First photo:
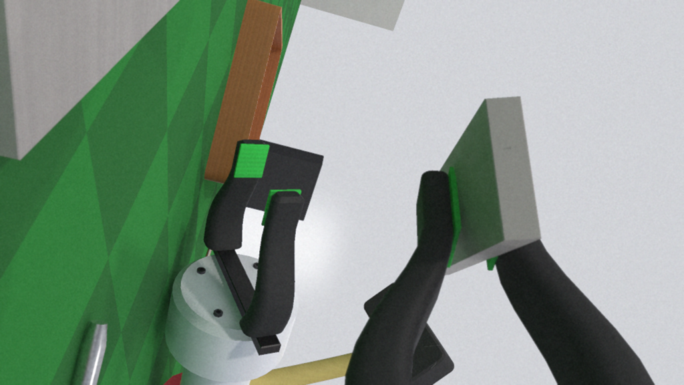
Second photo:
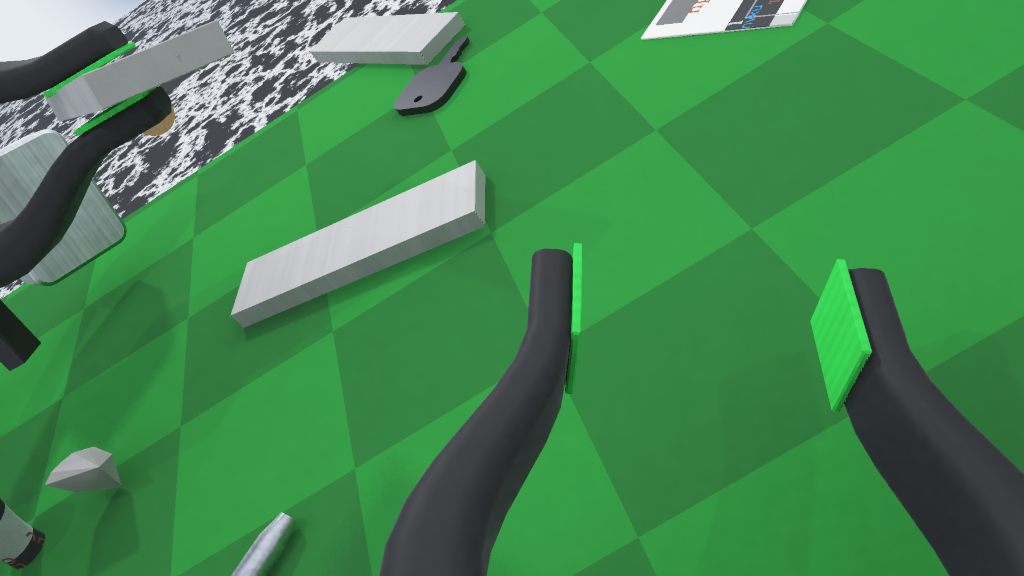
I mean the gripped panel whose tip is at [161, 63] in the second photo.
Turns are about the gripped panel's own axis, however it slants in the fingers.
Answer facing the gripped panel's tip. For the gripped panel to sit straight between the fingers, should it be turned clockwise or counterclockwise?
counterclockwise
